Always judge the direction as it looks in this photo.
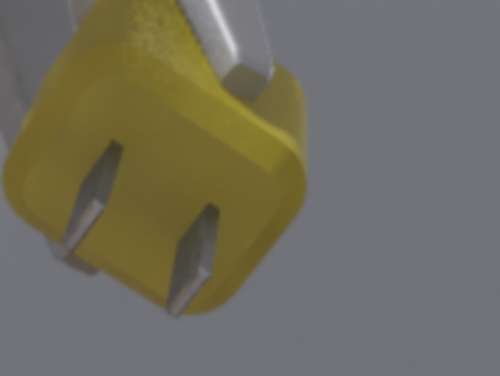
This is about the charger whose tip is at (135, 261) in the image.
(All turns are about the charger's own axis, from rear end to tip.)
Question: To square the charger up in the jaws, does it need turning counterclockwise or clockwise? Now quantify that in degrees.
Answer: 5° clockwise
